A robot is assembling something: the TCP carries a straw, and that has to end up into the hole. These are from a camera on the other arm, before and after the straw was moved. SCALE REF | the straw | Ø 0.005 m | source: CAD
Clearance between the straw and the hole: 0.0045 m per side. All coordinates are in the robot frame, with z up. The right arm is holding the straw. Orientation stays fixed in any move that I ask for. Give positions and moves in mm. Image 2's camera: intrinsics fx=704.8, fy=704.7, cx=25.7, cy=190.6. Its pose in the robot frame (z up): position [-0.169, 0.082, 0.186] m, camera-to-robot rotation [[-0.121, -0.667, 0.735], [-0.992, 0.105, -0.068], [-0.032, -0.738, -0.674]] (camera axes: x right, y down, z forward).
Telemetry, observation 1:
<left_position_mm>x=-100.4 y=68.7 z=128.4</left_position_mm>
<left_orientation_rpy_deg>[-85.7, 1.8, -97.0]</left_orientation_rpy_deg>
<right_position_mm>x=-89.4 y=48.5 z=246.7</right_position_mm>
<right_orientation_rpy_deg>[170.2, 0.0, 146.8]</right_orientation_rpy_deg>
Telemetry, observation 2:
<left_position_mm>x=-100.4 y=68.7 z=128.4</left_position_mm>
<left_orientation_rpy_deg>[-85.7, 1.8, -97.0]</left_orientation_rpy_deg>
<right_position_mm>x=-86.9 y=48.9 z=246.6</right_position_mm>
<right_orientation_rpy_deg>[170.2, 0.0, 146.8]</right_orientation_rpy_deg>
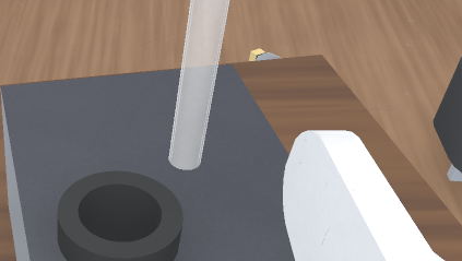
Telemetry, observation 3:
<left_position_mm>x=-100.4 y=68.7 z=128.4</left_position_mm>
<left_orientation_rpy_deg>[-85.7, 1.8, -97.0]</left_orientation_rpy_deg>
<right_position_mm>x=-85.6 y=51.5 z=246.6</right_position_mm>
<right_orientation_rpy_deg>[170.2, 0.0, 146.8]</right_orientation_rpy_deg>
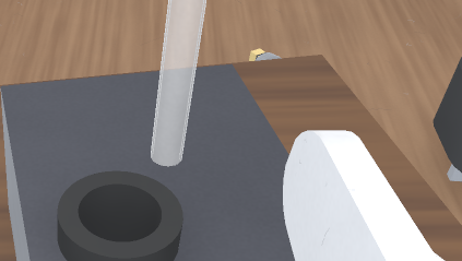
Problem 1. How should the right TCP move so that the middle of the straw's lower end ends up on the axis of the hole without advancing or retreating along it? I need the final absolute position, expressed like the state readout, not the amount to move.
x=-86.9 y=58.7 z=246.6
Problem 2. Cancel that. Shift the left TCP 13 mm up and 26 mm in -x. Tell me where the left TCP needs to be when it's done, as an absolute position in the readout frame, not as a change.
x=-126.4 y=68.7 z=141.4
